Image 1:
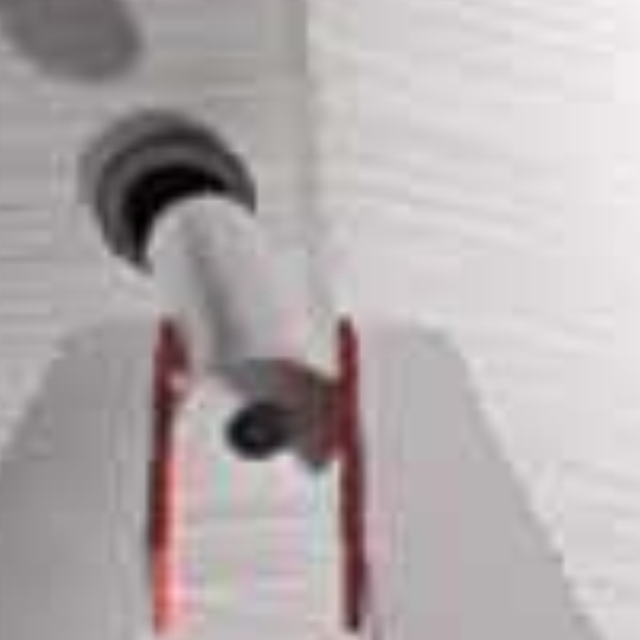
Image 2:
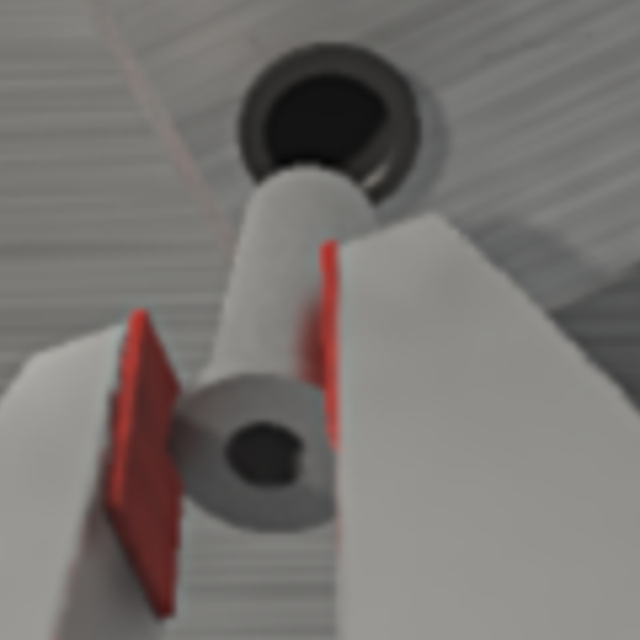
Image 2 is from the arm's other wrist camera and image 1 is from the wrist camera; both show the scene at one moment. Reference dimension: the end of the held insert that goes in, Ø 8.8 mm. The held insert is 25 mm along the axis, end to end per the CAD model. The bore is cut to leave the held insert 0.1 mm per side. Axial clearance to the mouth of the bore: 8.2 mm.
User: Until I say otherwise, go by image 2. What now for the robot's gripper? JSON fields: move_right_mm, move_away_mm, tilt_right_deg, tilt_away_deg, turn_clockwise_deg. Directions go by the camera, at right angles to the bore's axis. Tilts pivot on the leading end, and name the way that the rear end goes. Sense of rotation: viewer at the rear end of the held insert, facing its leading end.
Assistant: {"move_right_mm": 1.8, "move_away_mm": -2.7, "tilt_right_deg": 8, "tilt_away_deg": -6, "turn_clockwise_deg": 0}
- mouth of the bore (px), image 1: x=176, y=211
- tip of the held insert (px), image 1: x=205, y=246
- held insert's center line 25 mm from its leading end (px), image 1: x=259, y=429
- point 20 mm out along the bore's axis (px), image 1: x=168, y=360
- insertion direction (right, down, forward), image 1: [0.00, -0.62, 0.78]
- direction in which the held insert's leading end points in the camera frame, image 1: [-0.17, -0.57, 0.81]
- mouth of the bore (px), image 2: x=329, y=136
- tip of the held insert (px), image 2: x=310, y=223
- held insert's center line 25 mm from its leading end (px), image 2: x=266, y=454
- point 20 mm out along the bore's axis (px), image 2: x=341, y=265
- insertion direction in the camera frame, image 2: [-0.01, -0.42, 0.91]
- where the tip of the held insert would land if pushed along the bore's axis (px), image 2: x=307, y=173
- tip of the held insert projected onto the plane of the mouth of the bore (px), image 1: x=207, y=189
